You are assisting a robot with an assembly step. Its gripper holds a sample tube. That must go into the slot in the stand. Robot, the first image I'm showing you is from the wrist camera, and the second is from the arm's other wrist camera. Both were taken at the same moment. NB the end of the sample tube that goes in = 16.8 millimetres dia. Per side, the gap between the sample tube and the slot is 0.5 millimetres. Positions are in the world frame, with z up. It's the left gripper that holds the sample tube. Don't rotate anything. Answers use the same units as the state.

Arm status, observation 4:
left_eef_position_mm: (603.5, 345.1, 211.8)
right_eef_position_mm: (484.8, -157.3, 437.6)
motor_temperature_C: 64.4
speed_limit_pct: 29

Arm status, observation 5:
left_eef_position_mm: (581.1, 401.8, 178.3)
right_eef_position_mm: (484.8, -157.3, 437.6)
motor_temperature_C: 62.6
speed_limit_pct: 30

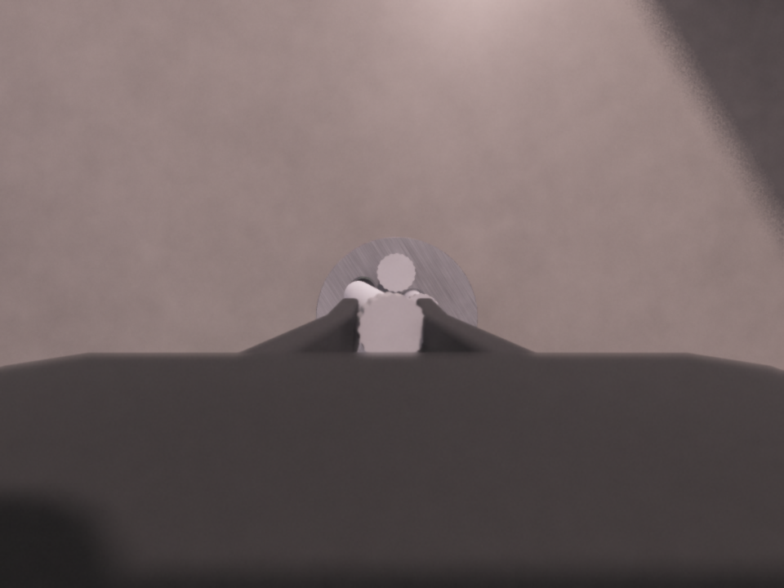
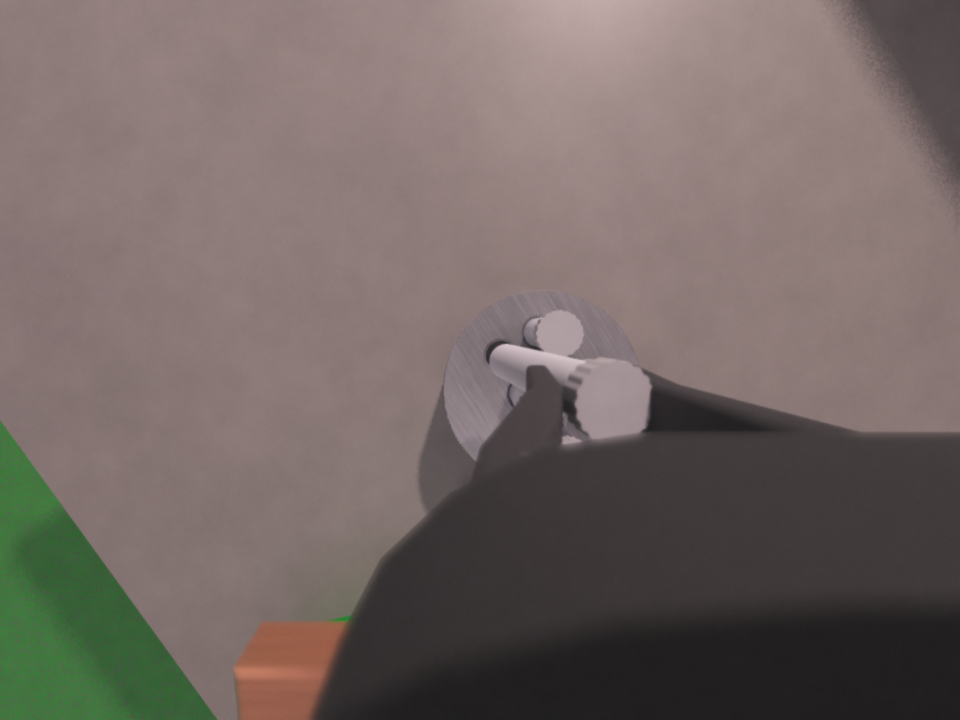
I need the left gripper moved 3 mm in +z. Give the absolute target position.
(581.1, 401.8, 181.3)

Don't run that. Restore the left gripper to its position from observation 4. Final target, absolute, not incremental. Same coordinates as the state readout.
(603.5, 345.1, 211.8)
